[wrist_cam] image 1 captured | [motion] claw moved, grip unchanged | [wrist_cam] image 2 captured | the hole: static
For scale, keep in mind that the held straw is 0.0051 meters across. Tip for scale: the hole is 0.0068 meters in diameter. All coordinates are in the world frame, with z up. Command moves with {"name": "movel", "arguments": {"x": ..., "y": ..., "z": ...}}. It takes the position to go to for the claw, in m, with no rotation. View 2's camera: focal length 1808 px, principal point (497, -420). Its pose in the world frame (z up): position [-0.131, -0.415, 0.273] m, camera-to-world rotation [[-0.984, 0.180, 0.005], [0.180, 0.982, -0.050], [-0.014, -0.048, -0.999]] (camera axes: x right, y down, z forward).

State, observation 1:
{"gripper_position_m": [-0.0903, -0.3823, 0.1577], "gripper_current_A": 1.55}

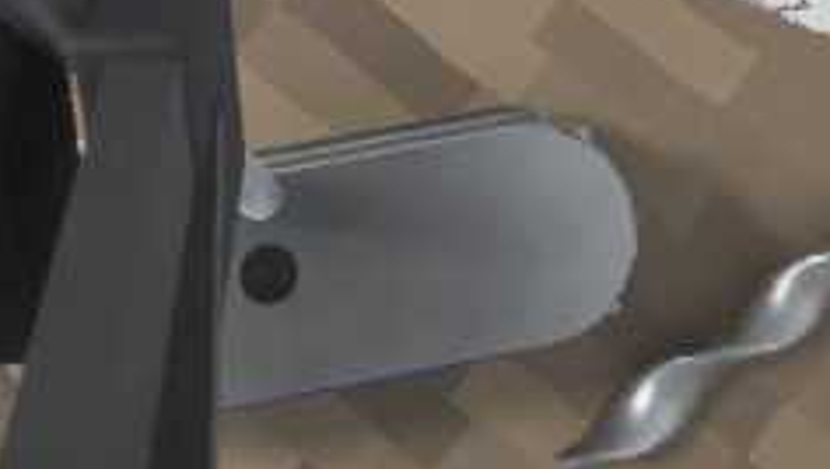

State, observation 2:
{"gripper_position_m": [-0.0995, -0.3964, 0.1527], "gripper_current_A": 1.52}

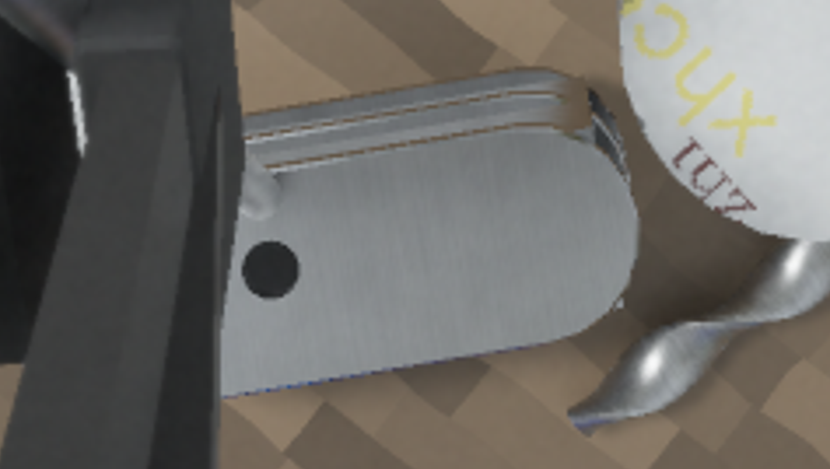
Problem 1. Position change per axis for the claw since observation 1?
[-0.0092, -0.0141, -0.0050]
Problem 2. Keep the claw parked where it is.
{"name": "movel", "arguments": {"x": -0.0995, "y": -0.3964, "z": 0.1527}}
